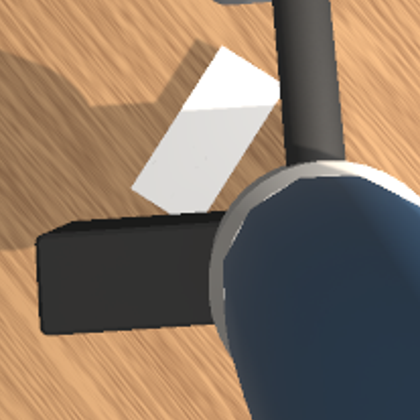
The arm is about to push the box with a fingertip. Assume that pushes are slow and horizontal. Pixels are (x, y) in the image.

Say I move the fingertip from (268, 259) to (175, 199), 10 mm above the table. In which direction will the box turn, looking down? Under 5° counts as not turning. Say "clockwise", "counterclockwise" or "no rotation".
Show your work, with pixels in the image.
In the image, it goes mostly left.
The center of mass is at (209, 137).
The push's line passes below the center of mass.
Pushing left, below the center of mass, turns it clockwise.
Answer: clockwise
